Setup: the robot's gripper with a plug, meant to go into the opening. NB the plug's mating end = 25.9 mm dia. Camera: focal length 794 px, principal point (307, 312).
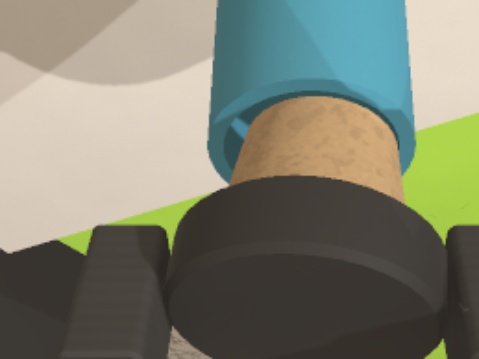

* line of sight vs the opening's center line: 52°
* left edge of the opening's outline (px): (224, 152)
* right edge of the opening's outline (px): (399, 150)
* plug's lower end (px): (321, 151)
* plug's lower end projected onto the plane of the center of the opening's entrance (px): (321, 132)
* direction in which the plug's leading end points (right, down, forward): [0.09, -0.87, 0.48]

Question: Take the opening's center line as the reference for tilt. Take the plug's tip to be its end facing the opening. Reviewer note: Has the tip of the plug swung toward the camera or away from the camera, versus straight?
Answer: The tip has swung 3° away from the camera.
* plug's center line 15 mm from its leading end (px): (312, 237)
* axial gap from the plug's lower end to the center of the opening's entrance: 4 mm

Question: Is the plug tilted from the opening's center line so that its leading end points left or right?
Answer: right

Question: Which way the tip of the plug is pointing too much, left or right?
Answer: It points too much to the right.
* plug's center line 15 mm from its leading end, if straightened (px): (322, 240)

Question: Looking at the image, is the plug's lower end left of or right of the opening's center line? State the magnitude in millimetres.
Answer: 1 mm right

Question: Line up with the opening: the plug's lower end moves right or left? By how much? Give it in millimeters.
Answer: 1 mm left
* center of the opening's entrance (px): (311, 151)

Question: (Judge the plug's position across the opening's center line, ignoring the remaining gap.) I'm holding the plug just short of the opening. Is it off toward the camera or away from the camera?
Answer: It's off toward the camera.
